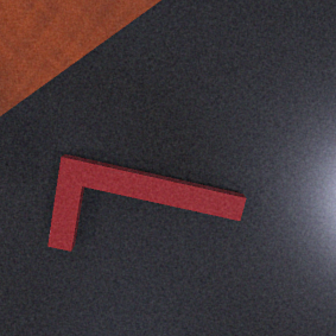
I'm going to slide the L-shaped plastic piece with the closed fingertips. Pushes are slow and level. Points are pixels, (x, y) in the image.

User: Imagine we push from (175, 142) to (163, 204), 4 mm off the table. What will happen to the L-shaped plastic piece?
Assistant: It slides, and turns clockwise by about 25° (seen from above).
